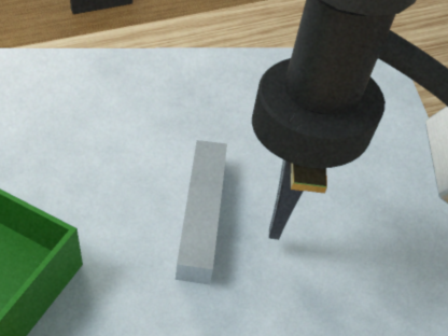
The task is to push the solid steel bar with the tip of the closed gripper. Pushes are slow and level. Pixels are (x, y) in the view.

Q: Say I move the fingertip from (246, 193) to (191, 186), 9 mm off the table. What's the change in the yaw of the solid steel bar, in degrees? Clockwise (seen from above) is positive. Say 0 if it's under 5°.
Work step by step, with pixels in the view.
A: In the view, it goes mostly left.
The center of mass is at (202, 207).
The push's line passes above the center of mass.
Pushing left, above the center of mass, turns it counterclockwise.
Answer: -25
